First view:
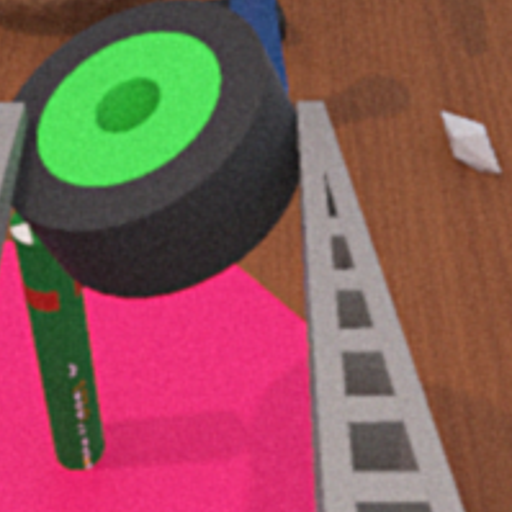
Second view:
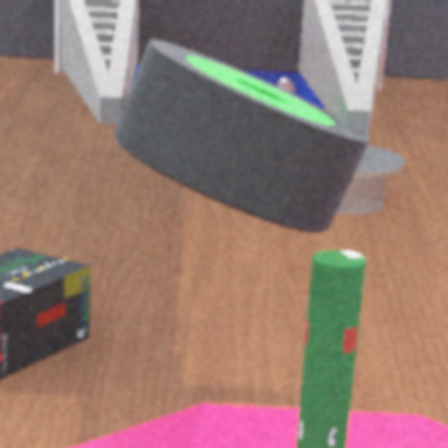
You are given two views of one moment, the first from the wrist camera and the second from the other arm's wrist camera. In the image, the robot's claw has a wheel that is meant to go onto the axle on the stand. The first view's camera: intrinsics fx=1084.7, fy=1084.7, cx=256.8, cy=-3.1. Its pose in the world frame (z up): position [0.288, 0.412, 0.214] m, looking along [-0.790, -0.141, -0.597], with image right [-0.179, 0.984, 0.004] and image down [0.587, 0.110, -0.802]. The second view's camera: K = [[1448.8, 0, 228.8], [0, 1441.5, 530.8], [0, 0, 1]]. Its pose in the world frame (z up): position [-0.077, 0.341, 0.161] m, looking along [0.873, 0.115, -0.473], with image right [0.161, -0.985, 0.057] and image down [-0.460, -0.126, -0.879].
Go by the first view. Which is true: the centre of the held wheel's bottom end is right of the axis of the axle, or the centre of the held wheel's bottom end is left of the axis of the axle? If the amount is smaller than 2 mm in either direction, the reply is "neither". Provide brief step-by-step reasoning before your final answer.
Leading end at [175, 179], axle at [41, 219]
Gap along the axis ≈ 11.9 mm
Pushed straight on, it lands at [178, 232]
Its miss has a component of 134.8 px right
Scale that way ≈ 6.38 px/mm
Offset = 134.8 / 6.38 = 21.1 mm
So: Right

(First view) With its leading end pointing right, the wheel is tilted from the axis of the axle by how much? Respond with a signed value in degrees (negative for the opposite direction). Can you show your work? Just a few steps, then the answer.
Leading end at [175, 179]
10 mm back along its center line: [149, 137]
If it were straight, that would be at [172, 130]
The difference has a component of 24.3 px left
At about 6.89 px/mm, that's 24.3 / 6.89 = 3.5 mm
Its back end leans asin(3.5 / 10) = 20° that way, so its leading end points right
So: 20

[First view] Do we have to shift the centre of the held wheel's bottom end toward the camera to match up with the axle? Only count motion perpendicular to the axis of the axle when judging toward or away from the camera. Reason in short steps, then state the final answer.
The first view: leading end at [175, 179], axle at [41, 219]
The second view: leading end at [221, 183], axle at [339, 258]
Let g be the gap along the axis, d the offset away from the first view's camera, and s the offset to the right in the first view
s ≈ 21.1 mm
In the first view it looks 1.9 mm out along the axis: 0.68 g + 0.73 d - 0.06 s = 1.9
In the second view it looks 11.4 mm out along the axis: 0.96 g - 0.28 d - 0.09 s = 11.4
Solving: g = 11.9 mm, d = -6.7 mm
So: No

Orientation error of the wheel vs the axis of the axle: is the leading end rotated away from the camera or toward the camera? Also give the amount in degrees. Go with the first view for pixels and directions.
1 degree away

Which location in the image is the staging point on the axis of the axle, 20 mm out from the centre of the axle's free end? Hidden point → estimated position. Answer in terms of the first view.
[26, 128]

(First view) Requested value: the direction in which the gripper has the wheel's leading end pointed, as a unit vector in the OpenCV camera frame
[0.34, 0.70, 0.62]

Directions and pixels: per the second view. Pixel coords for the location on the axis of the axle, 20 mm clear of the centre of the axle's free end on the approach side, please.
[349, 148]

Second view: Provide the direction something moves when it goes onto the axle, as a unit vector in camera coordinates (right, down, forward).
[-0.06, 0.88, 0.47]

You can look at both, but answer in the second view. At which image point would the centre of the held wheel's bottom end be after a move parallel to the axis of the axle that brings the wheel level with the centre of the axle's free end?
[218, 248]

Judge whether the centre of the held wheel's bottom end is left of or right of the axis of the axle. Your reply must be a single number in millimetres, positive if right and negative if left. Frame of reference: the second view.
-22.1

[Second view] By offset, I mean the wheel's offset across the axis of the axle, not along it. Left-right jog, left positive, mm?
-22.1 mm
